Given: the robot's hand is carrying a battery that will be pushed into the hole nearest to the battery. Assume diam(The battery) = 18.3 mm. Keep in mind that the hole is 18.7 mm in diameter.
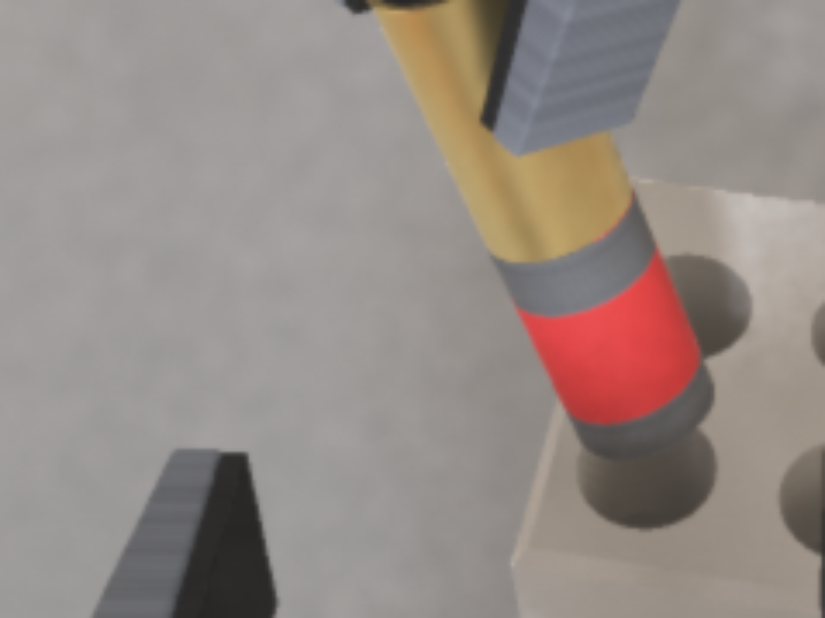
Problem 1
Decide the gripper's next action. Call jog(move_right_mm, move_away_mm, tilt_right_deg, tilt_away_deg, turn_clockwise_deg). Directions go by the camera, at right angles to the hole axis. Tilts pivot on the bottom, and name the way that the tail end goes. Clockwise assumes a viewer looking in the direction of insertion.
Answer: jog(-0.4, 1.2, 16, -17, 0)
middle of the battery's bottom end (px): (646, 411)
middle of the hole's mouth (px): (646, 468)
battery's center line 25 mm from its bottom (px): (577, 256)
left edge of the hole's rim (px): (575, 472)
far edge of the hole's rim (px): (643, 409)
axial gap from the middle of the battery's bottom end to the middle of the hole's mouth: 15.2 mm
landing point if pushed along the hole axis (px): (650, 475)
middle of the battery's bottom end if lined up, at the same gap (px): (642, 403)
